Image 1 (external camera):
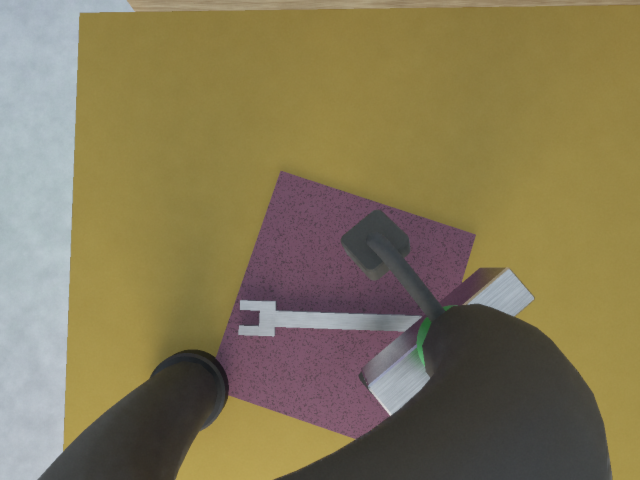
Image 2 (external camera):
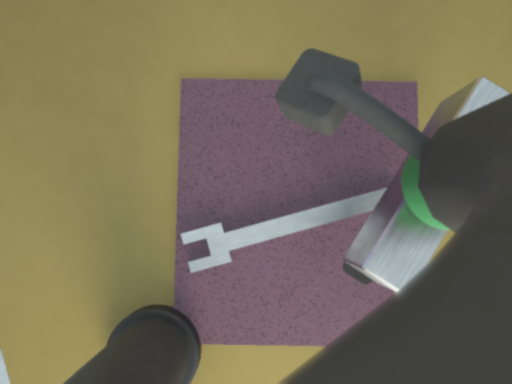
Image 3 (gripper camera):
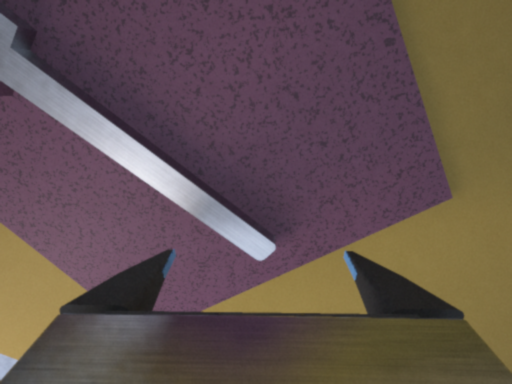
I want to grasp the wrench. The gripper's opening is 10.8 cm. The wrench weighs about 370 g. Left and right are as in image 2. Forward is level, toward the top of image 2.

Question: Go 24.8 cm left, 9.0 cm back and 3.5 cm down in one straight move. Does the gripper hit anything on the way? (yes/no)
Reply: yes
